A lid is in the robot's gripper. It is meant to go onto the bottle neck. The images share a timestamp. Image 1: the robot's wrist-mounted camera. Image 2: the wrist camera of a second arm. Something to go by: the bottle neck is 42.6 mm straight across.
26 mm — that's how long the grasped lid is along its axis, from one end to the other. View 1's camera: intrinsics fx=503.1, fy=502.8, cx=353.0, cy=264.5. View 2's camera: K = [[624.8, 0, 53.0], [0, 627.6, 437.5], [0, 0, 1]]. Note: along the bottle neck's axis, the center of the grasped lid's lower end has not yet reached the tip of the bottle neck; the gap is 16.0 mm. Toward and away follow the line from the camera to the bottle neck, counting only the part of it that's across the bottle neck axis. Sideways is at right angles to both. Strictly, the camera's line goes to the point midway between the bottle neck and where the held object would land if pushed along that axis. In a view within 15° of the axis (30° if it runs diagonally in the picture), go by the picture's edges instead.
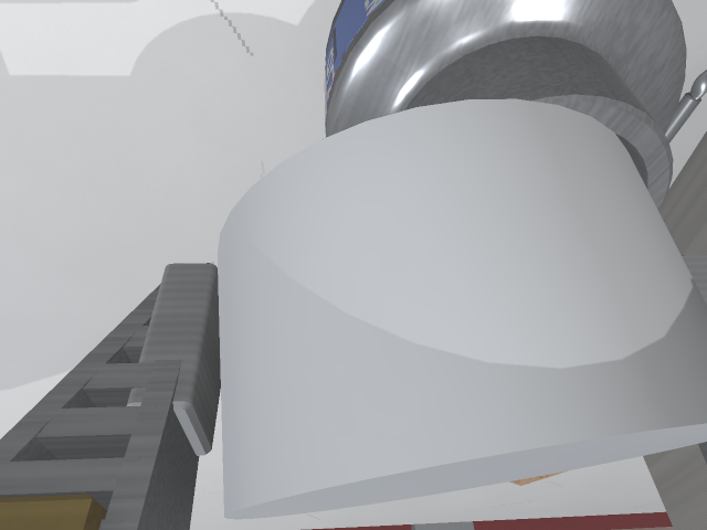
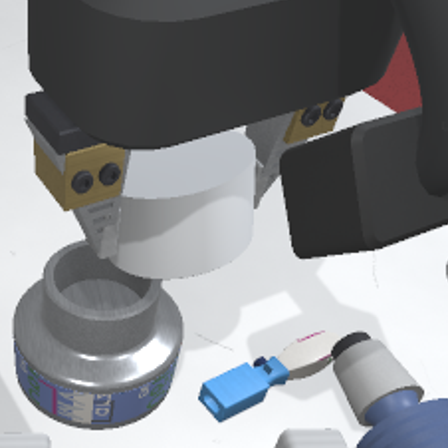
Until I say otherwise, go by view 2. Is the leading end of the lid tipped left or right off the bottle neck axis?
Right
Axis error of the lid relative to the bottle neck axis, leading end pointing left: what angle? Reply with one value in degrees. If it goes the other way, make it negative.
-13
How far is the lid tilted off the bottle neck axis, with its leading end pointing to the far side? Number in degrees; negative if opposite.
-7
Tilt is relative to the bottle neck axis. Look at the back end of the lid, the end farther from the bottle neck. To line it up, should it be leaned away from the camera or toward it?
Toward it
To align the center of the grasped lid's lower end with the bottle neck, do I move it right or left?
Left
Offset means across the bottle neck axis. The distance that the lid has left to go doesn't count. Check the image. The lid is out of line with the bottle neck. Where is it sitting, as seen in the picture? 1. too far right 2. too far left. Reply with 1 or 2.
1
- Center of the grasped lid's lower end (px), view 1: [420, 246]
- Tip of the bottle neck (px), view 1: [531, 218]
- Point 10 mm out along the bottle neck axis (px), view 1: [550, 264]
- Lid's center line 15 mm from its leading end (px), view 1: [449, 365]
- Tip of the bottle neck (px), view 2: [102, 275]
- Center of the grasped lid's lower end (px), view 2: [177, 238]
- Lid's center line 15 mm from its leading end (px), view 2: [175, 195]
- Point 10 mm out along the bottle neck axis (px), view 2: [104, 252]
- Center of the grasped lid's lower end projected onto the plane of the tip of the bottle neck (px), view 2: [170, 276]
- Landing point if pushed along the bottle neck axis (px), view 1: [405, 165]
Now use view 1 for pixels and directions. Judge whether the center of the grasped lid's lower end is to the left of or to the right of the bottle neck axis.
Left
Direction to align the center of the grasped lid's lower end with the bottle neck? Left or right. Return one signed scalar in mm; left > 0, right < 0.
-15
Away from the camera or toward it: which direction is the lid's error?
Toward the camera.
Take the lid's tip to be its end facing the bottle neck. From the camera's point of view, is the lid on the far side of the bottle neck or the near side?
The near side
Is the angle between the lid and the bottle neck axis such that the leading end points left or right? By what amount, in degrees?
0°
